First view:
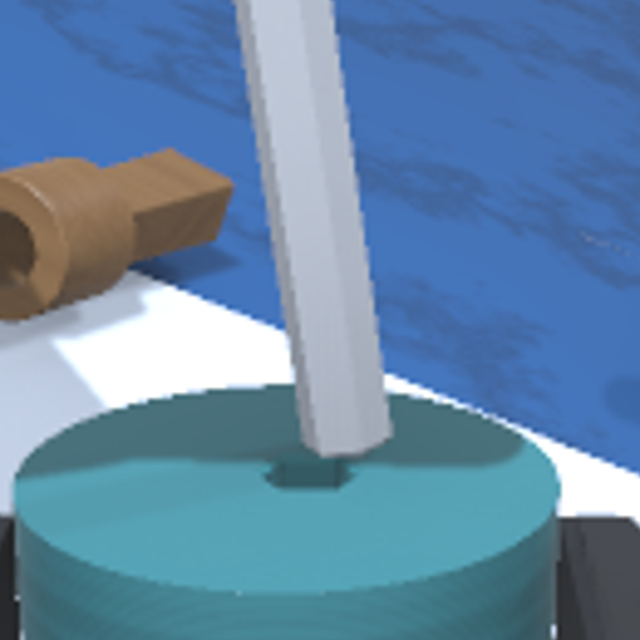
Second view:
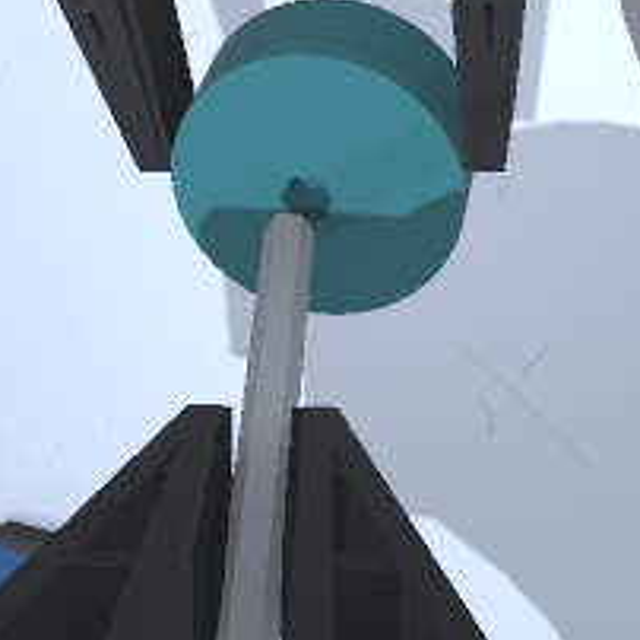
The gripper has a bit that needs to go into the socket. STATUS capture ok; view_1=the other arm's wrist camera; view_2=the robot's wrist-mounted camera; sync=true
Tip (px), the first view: (348,444)
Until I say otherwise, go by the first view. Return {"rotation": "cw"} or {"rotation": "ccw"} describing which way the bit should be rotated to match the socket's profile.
{"rotation": "ccw"}
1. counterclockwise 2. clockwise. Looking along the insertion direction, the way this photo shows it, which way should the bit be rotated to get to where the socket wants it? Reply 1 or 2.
1
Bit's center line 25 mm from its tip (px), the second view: (277,346)
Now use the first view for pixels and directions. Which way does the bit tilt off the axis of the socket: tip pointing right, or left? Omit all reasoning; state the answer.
Right
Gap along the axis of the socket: 0.5 mm
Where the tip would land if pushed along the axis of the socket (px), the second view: (290,228)
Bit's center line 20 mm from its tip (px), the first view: (309,183)
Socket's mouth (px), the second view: (306,201)
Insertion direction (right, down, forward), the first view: [-0.01, 0.90, 0.43]
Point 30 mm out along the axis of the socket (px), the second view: (258,336)
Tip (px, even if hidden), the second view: (289,230)
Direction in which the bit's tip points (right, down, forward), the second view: [0.03, -0.68, 0.73]
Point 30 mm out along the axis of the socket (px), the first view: (305,64)
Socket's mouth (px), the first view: (309,471)
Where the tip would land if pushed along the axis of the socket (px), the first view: (348,450)
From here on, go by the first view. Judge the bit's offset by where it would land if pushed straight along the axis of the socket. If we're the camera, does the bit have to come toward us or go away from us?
toward us
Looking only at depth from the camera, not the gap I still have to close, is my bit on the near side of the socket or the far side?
It's on the far side.
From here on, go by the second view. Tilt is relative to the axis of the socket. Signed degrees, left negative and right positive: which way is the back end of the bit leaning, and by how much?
+8°
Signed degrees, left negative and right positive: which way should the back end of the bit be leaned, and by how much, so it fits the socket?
-8°
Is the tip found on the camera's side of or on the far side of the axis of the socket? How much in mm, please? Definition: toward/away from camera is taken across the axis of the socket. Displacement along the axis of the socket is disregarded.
5.1 mm to the far side
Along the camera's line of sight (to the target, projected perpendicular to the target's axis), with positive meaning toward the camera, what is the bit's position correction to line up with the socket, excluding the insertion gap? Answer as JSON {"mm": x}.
{"mm": 5.1}
